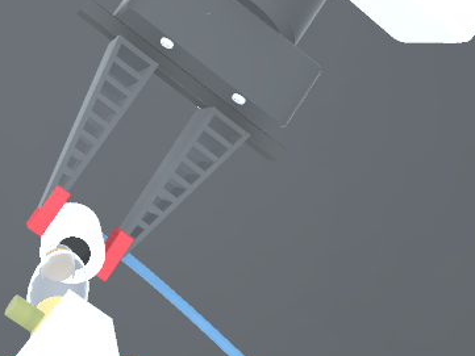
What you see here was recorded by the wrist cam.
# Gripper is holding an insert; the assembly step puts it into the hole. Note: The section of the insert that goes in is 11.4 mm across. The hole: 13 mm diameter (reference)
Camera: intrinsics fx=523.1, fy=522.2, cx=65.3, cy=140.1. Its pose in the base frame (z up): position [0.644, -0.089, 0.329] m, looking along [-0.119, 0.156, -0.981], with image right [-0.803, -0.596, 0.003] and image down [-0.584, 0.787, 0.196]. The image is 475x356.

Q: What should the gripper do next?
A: Shift the insert 5.3 mm right. Then guide it straight in.

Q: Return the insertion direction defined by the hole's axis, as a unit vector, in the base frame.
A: [0.00, 0.02, -1.00]

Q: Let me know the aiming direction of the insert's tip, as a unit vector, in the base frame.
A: [0.00, 0.02, -1.00]

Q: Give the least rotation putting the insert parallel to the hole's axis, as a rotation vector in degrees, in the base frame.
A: [0, 0, 0]

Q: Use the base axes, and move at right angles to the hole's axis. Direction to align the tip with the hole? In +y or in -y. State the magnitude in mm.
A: 3.0 mm -y
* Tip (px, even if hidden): x=58, y=256
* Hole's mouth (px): x=72, y=253
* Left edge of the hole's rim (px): x=54, y=254
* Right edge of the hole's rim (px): x=90, y=253
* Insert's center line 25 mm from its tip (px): x=57, y=289
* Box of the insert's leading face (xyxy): [44, 244, 71, 269]
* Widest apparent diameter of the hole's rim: 36 px
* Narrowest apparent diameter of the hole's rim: 34 px
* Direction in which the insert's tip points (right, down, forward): [-0.01, -0.18, 0.98]
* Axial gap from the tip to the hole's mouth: 3.3 mm
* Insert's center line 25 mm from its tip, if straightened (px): x=57, y=289
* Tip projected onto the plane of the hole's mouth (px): x=58, y=253
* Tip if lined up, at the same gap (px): x=73, y=257
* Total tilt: 0 degrees
